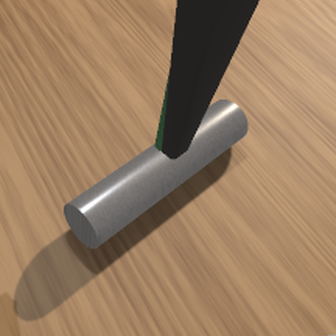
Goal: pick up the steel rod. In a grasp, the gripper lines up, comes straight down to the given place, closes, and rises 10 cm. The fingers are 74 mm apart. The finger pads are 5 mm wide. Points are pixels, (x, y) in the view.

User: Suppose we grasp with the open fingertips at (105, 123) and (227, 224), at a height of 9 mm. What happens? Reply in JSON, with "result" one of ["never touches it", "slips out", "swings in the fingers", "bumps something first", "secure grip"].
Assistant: {"result": "secure grip"}
